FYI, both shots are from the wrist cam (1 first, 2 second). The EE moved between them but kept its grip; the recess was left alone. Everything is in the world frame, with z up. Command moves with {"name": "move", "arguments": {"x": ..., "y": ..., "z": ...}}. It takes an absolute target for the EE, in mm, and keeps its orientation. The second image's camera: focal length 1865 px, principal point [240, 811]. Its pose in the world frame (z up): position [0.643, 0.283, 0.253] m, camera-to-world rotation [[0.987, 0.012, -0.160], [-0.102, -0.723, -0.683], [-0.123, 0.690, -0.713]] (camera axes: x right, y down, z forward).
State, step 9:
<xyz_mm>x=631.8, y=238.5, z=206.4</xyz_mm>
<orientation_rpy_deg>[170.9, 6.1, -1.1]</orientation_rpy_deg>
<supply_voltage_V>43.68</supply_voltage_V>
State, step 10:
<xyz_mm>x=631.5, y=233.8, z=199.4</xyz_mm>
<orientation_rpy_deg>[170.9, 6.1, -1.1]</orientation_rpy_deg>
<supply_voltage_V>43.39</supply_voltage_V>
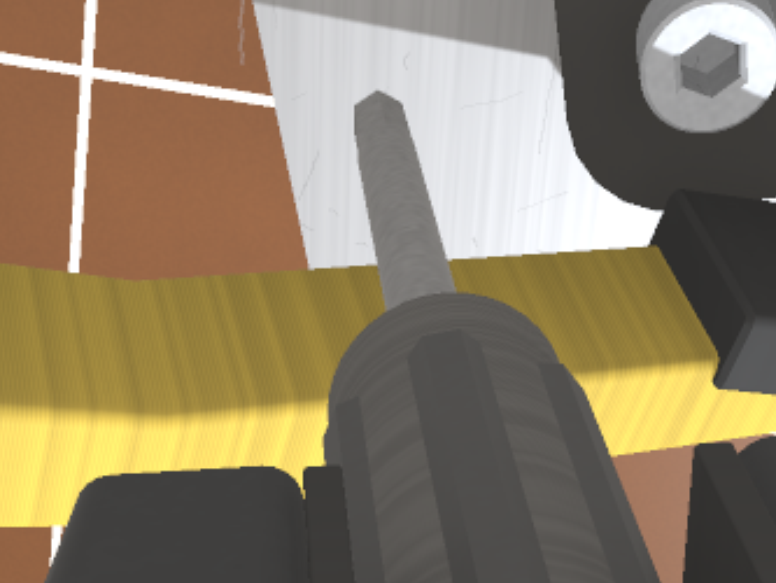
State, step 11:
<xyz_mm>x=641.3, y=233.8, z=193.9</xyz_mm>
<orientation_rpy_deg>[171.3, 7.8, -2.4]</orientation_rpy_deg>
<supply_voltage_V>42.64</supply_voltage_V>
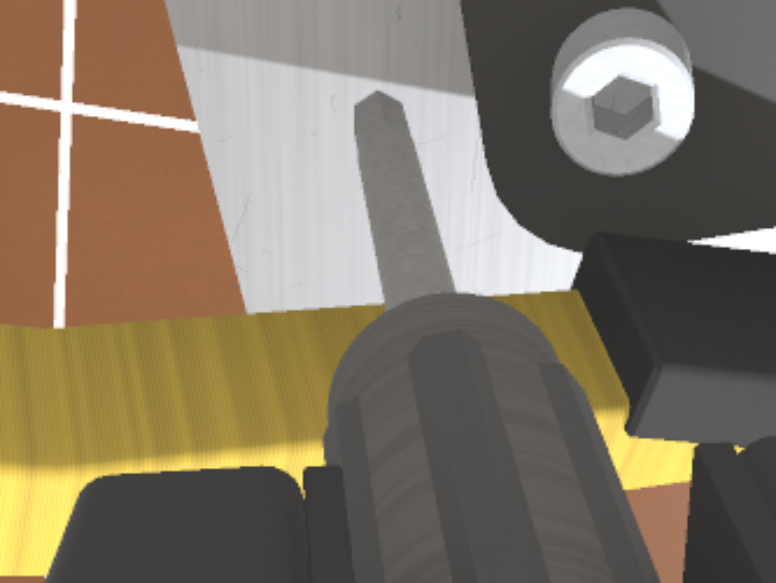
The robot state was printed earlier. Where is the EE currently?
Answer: x=641.3, y=233.8, z=193.9

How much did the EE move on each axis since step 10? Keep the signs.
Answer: x=9.8, y=0.0, z=-5.5

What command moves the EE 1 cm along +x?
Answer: {"name": "move", "arguments": {"x": 651.3, "y": 233.8, "z": 193.9}}
